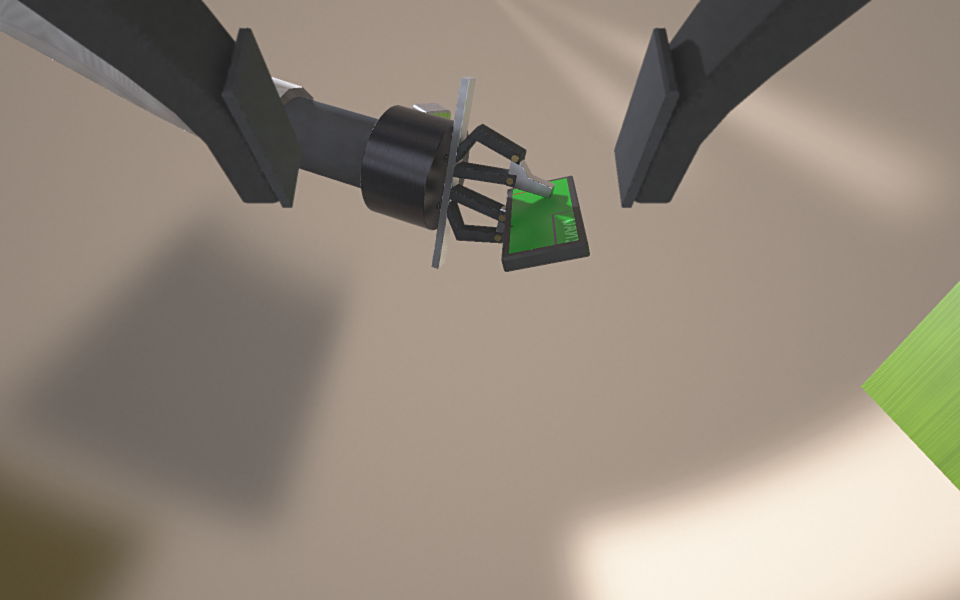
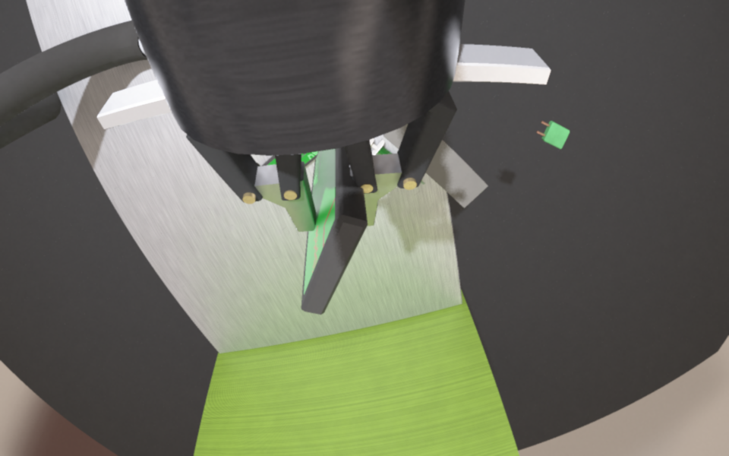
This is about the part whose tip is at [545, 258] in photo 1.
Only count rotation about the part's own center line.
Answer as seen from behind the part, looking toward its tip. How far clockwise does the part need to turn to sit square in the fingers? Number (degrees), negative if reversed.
-24
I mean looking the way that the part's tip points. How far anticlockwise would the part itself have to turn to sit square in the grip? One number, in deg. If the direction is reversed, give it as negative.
24
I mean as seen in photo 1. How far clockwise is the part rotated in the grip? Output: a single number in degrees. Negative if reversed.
-24
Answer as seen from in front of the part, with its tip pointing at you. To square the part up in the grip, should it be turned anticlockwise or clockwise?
Clockwise
